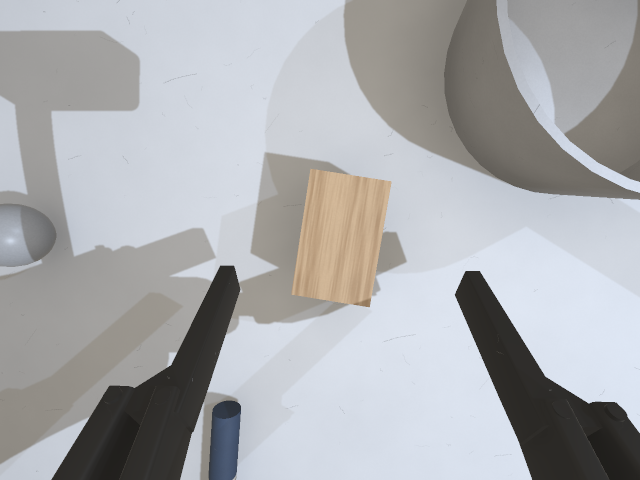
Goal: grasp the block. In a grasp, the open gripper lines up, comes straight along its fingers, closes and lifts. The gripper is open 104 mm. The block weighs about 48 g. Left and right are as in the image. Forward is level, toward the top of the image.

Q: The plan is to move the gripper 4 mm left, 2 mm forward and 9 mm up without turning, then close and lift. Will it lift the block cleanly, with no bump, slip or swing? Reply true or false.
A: false

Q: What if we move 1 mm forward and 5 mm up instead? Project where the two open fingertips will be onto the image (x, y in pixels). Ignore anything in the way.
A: [234, 278] and [464, 284]

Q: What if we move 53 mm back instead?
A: [239, 385] and [455, 393]

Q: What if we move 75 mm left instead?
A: [82, 277] and [297, 282]

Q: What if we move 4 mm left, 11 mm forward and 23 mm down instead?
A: [244, 249] and [434, 253]
